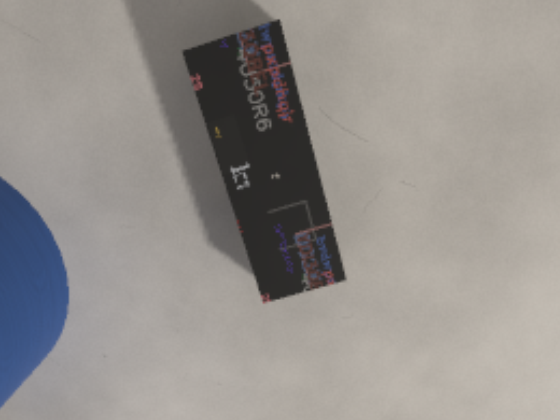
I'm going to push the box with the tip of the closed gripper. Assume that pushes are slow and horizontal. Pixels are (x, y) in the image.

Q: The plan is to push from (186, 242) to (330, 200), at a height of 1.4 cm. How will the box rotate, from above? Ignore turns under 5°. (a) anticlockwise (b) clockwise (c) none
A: a

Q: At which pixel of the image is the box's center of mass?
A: (271, 170)

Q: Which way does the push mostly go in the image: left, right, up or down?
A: right
